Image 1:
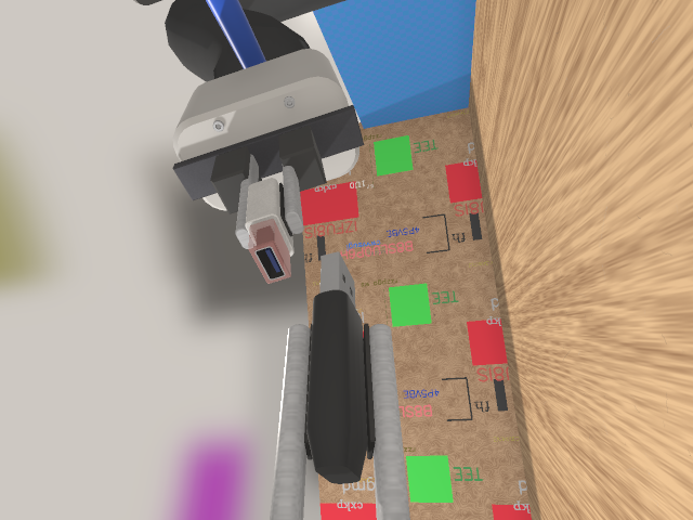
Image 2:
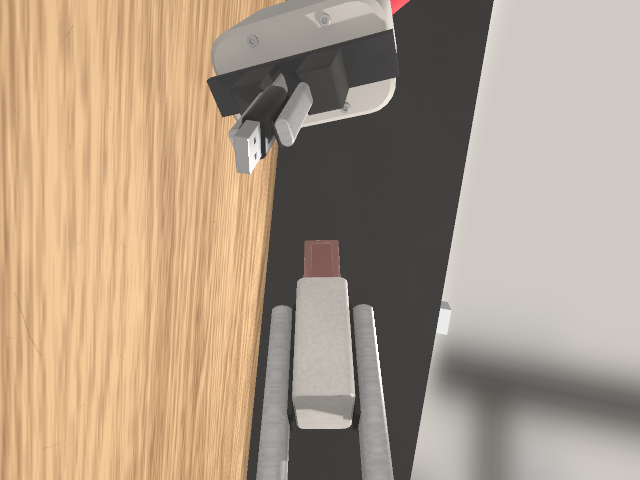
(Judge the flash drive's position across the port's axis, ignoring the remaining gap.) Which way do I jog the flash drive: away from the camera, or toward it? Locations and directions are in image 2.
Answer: away

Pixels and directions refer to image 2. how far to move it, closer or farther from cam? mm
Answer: farther, 9.8 mm

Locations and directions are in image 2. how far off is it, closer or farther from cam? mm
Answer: closer, 9.8 mm

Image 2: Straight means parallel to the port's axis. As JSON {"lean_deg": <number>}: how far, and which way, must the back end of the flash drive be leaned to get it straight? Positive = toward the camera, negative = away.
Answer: {"lean_deg": 5}

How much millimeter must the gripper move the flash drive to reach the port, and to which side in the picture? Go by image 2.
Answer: 24.9 mm to the right

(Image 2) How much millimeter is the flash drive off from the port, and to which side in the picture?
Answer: 24.9 mm to the left

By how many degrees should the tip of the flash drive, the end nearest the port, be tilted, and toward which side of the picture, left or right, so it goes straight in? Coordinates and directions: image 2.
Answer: 10° to the right

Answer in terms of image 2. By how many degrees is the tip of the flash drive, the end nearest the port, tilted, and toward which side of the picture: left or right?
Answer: 10° to the left
